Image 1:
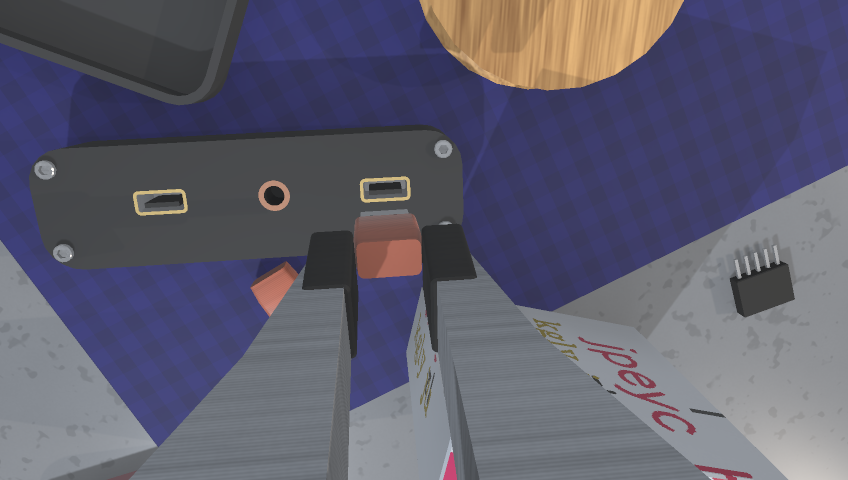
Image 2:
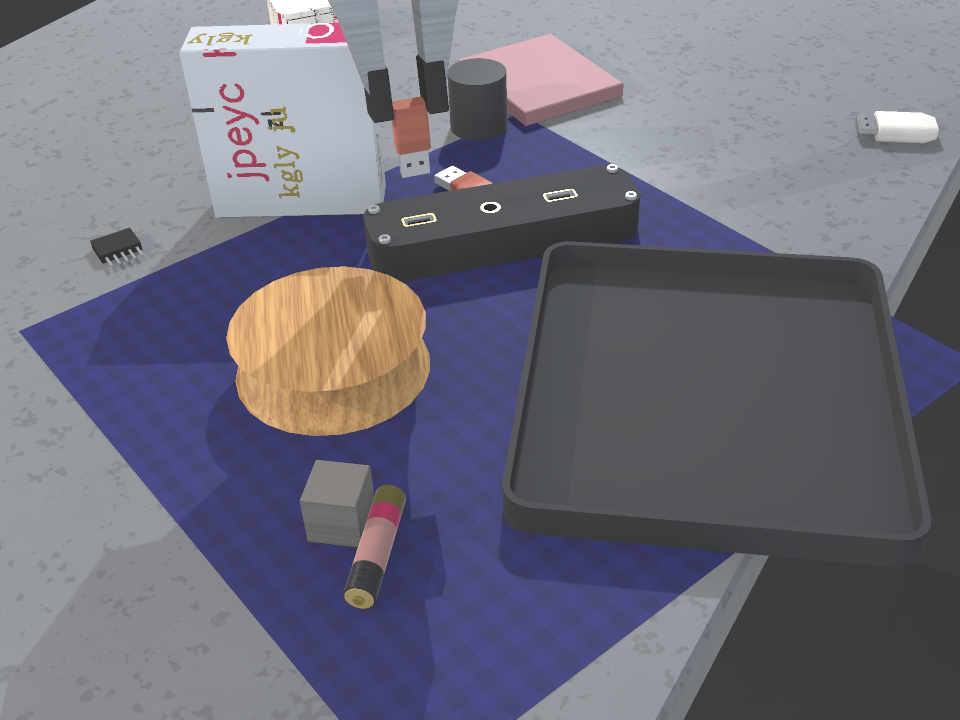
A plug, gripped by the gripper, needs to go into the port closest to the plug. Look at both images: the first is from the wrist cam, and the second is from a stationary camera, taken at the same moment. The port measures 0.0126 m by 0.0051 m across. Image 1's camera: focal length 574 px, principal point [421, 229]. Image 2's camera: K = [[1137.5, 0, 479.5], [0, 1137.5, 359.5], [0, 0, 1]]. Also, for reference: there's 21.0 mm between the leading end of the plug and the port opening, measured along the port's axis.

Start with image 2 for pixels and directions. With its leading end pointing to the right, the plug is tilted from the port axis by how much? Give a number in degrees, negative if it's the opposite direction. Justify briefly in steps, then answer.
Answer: Leading end at [415, 173]
30 mm back along its center line: [408, 108]
If it were straight, that would be at [410, 108]
The difference has a component of 1.4 px to the left
At about 2.49 px/mm, that's 1.4 / 2.49 = 0.6 mm
Its tail end leans asin(0.6 / 30) = 1° that way, so its leading end points to the right
Answer: 1
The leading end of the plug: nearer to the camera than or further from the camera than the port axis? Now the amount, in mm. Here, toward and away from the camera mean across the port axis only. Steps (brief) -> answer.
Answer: Leading end at [415, 173], port at [419, 219]
Gap along the axis ≈ 21.0 mm
Pushed straight in, it lands at [418, 215]
Its miss has a component of 4.5 px further from the camera
Scale that way ≈ 1.28 px/mm
Offset = 4.5 / 1.28 = 3.5 mm
Answer: 3.5 mm further
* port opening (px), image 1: [385, 189]
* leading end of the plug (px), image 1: [384, 218]
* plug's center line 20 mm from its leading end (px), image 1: [387, 241]
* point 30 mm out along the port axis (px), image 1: [386, 213]
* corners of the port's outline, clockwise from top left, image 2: [403, 219], [431, 214], [434, 220], [405, 225]
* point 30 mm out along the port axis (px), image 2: [414, 158]
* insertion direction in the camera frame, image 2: [0.03, 0.76, 0.65]
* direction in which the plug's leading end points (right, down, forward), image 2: [0.05, 0.76, 0.65]
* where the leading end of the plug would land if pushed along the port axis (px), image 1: [383, 201]
